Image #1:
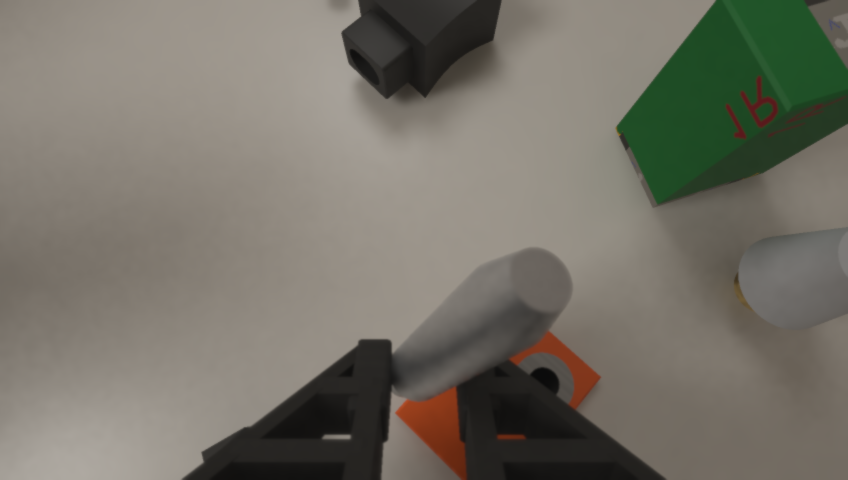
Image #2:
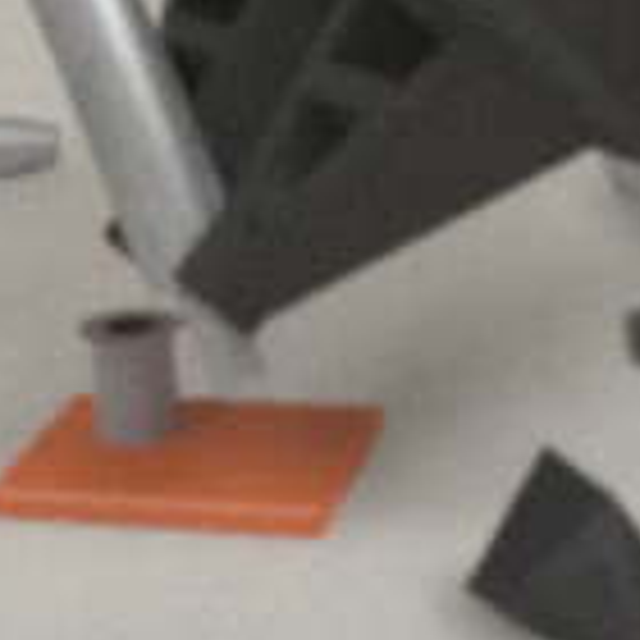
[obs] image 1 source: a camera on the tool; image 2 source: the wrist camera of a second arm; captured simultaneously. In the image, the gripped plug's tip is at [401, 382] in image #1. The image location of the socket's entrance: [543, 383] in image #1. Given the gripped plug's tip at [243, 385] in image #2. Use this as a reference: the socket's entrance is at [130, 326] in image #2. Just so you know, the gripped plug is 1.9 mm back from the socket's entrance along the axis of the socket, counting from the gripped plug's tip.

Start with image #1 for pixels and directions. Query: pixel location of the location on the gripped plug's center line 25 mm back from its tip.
[445, 349]
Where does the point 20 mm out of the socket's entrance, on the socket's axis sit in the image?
[575, 387]
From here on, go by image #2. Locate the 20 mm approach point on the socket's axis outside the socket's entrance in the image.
[115, 144]
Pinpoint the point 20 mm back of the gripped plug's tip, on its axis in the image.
[163, 189]
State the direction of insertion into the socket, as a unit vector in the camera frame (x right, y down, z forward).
[0.07, 0.97, 0.25]
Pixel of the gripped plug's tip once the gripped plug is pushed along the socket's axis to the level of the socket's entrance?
[244, 403]
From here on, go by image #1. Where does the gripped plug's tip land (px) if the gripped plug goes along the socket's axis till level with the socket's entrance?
[401, 382]
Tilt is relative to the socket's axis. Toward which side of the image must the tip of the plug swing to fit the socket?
Right
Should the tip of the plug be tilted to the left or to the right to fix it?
The tip should be tilted to the right.
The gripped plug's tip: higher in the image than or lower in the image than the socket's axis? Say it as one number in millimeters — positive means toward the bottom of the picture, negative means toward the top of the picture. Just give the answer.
-0.2
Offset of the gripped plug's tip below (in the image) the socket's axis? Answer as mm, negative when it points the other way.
-0.2
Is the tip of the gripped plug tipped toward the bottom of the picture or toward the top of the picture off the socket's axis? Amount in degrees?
Down, 12 deg
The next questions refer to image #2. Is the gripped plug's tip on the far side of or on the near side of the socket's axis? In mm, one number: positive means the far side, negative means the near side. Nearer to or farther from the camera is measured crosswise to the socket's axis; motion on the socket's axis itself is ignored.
-24.7
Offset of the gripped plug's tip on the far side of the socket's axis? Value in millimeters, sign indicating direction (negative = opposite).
-24.7
